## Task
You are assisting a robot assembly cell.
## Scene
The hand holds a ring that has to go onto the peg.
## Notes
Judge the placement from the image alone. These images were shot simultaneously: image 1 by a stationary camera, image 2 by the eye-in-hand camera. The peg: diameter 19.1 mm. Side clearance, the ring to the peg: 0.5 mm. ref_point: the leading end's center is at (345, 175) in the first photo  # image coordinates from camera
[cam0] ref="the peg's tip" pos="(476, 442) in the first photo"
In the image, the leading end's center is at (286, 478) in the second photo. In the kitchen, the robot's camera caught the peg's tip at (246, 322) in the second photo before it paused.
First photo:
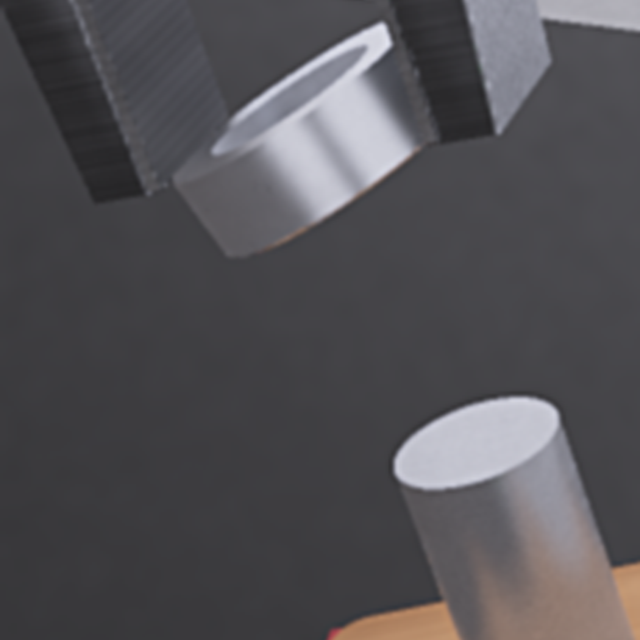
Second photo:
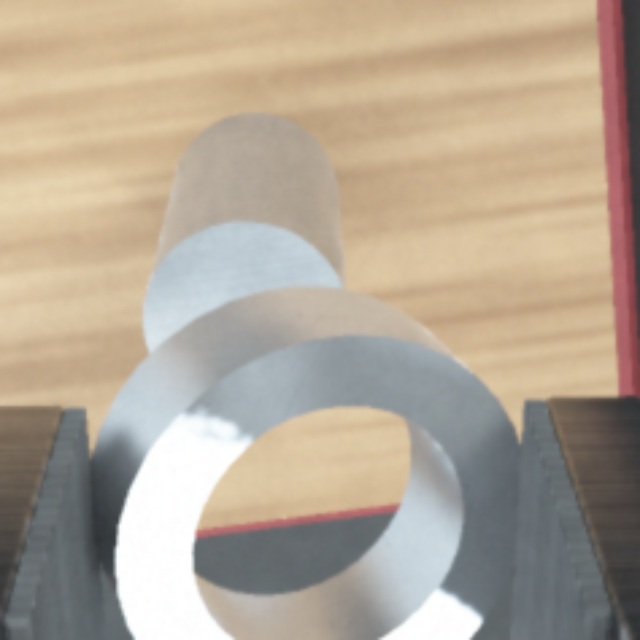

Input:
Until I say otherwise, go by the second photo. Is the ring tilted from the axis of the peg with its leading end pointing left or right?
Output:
Left
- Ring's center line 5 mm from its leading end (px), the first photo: (317, 137)
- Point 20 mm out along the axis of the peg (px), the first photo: (420, 286)
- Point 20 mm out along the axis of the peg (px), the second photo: (239, 405)
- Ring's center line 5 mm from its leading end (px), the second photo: (307, 508)
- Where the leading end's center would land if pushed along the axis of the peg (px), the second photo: (287, 322)
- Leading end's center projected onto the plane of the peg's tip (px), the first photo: (444, 446)

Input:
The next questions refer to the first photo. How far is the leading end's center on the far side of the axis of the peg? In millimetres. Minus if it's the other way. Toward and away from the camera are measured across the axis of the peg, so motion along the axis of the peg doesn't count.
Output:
2

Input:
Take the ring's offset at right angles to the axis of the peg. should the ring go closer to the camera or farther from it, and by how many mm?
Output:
closer to the camera, 2 mm
